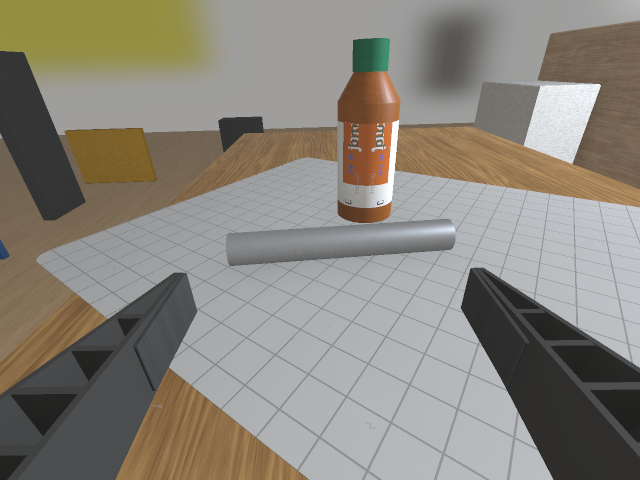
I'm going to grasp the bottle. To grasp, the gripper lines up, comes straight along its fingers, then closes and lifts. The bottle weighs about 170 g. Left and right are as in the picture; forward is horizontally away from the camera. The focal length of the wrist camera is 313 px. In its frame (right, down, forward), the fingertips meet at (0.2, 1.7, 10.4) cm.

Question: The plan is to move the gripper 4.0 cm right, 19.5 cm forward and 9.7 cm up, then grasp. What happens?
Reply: The fingers miss it, and close on air.

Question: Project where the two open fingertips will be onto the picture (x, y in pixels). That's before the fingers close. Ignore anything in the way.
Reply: (312, 16) and (436, 12)

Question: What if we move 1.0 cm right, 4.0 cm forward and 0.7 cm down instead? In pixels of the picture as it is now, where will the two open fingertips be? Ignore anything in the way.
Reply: (248, 248) and (447, 244)

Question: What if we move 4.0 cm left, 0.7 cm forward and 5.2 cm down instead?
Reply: (133, 380) and (340, 378)
